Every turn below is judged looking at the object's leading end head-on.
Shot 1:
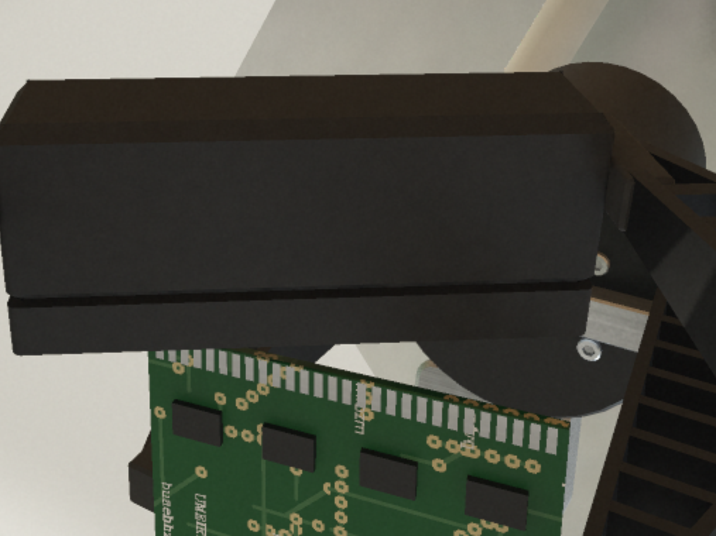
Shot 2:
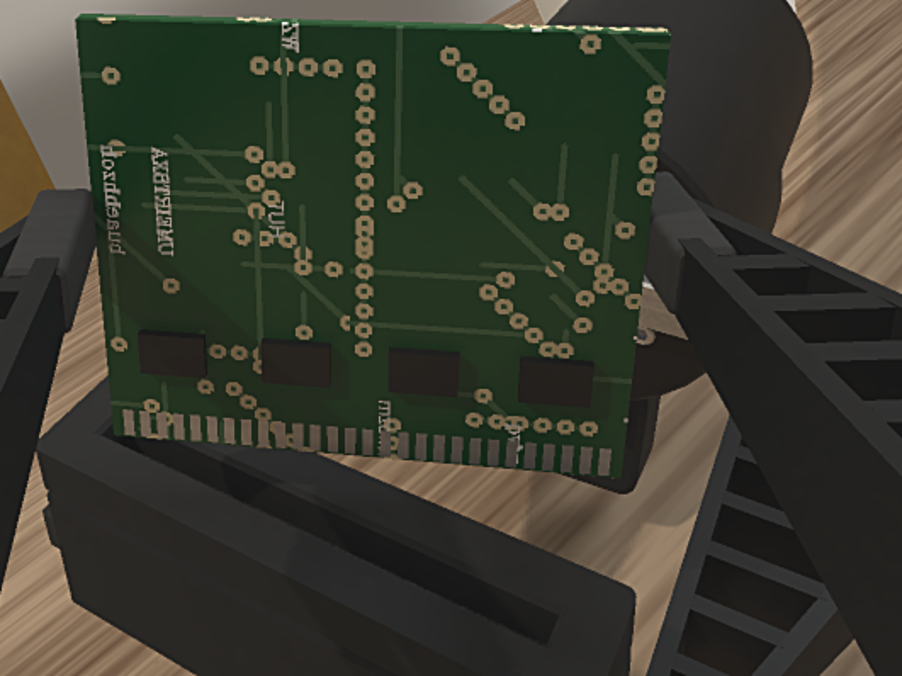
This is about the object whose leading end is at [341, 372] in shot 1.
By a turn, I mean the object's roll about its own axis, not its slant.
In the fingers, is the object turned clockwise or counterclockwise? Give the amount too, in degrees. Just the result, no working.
10 degrees counterclockwise
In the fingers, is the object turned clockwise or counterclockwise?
counterclockwise
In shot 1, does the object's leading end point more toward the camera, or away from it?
toward
